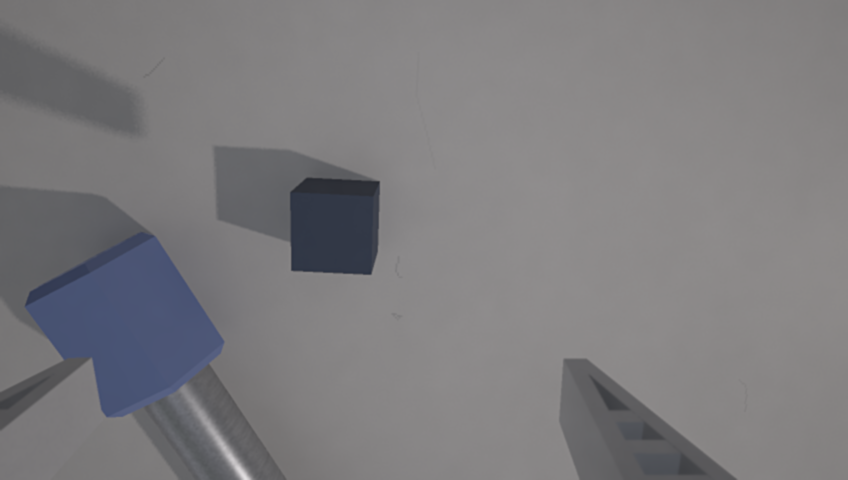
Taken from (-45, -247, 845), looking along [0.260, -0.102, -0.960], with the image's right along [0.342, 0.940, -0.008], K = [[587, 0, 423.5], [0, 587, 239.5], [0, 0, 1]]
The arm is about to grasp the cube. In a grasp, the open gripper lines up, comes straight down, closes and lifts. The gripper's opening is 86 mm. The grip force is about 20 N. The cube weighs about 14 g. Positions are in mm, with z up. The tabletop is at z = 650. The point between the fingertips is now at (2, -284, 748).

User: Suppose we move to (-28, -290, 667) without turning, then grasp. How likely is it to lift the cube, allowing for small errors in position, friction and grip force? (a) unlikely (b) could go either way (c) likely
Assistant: b

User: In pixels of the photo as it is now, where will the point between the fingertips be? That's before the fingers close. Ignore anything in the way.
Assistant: (314, 174)

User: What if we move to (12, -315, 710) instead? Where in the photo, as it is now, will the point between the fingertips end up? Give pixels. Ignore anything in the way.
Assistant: (253, 379)

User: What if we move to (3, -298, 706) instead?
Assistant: (304, 325)
